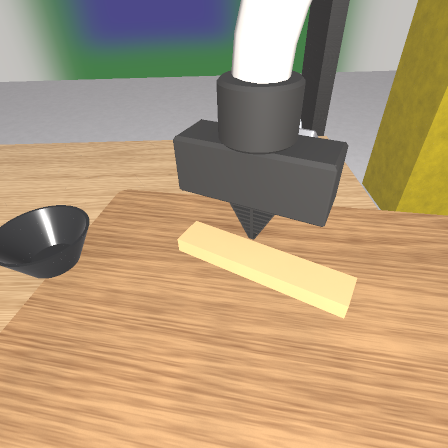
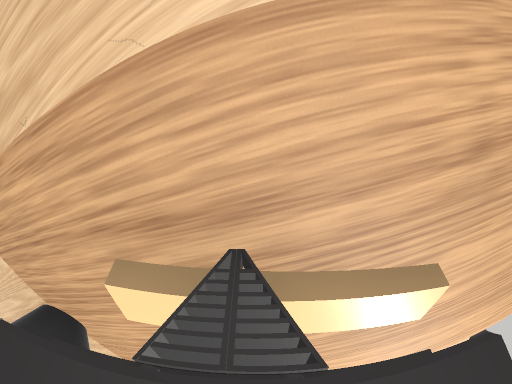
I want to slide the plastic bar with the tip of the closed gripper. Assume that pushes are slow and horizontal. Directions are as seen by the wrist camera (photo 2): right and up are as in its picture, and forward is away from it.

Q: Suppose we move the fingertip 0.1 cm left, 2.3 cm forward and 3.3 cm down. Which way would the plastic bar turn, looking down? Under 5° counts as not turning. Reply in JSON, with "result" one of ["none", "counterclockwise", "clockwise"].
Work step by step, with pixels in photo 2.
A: The push goes from (237, 256) to (240, 304).
In photo 2, it goes mostly down.
The center of mass is at (286, 305).
The push's line passes left of the center of mass.
Pushing down, left of the center of mass, turns it counterclockwise.
Answer: {"result": "counterclockwise"}

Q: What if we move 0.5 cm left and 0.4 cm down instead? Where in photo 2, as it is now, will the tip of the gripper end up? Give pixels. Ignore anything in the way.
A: (227, 266)

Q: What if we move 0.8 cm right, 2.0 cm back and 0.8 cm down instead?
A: (257, 291)

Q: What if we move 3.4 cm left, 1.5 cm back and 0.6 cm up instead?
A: (147, 247)
